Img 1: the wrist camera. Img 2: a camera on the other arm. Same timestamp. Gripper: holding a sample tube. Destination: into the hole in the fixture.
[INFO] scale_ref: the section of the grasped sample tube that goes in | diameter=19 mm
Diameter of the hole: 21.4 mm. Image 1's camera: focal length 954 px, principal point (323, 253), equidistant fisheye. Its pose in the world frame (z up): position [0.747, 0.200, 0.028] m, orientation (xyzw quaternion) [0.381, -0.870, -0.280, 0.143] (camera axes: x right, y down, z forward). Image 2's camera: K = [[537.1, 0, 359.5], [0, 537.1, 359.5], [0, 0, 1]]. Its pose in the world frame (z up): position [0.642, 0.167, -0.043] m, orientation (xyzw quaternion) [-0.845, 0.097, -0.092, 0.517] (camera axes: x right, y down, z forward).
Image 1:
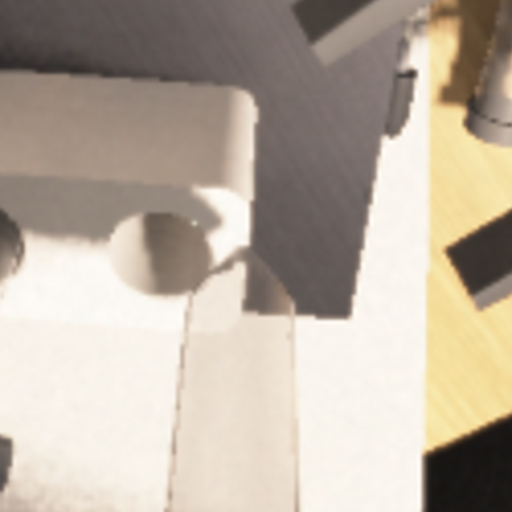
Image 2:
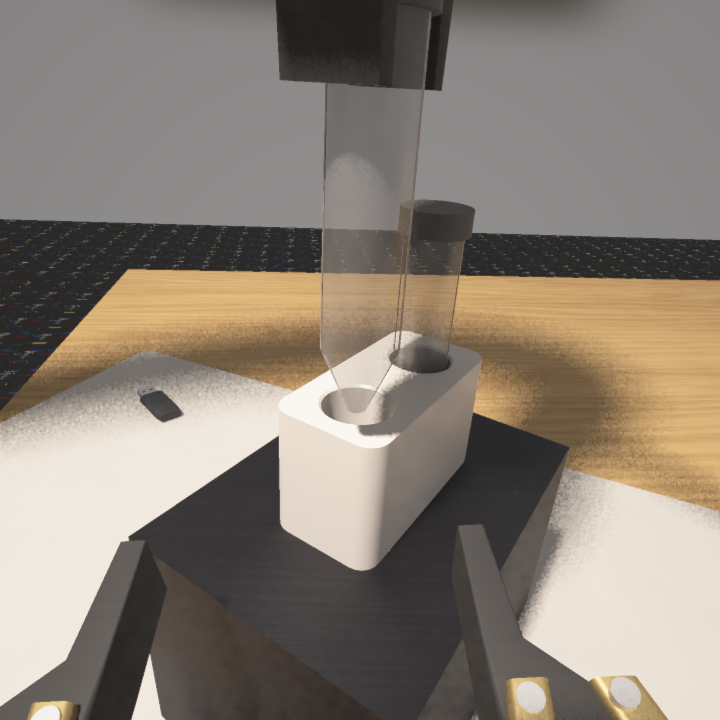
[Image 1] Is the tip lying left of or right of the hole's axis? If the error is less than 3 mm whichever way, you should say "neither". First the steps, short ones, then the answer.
Tip at (242, 255), hole at (159, 259)
Gap along the axis ≈ 10.2 mm
Pushed straight in, it lands at (244, 224)
Its miss has a component of 80.2 px right
Scale that way ≈ 5.04 px/mm
Offset = 80.2 / 5.04 = 15.9 mm
So: right

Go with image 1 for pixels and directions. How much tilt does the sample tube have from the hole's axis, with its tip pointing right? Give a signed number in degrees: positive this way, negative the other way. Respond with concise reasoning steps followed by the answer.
Tip at (242, 255)
50 mm back along its center line: (234, 458)
If it were straight, that would be at (232, 458)
The difference has a component of 2.0 px right
At about 6.8 px/mm, that's 2.0 / 6.8 = 0.3 mm
Its tail end leans asin(0.3 / 50) = 0° that way
So: 0

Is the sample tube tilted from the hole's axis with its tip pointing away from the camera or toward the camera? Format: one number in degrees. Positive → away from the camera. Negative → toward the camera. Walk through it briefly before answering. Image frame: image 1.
If it were straight, the sample tube would be seen about 37° from end-on
It's seen about 37° from end-on
Its tail end leans 37 - 37 = 0°
So: 0

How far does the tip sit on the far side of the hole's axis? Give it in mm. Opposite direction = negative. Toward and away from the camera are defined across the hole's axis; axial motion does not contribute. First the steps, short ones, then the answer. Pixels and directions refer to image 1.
Image 1: tip at (242, 255), hole at (159, 259)
Image 2: tip at (356, 408), hole at (357, 403)
Let g be the gap along the axis, d the offset away from image 1's camera, and s the offset to the right in image 1
s ≈ 15.9 mm
In image 1 it looks -3.4 mm out along the axis: 0.61 g + 0.79 d - 0.05 s = -3.4
In image 2 it looks -0.2 mm across the axis (right is positive): -0.82 d - 0.58 s = -0.2
Solving: g = 10.0 mm, d = -11.0 mm
So: -11.0
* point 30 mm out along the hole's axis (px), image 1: (142, 361)
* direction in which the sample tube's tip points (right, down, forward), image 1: [-0.04, -0.60, 0.80]
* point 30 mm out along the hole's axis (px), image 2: (363, 307)
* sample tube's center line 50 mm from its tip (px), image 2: (367, 206)
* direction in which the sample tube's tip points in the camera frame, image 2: [-0.05, 0.89, 0.45]
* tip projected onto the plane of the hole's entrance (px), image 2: (354, 441)
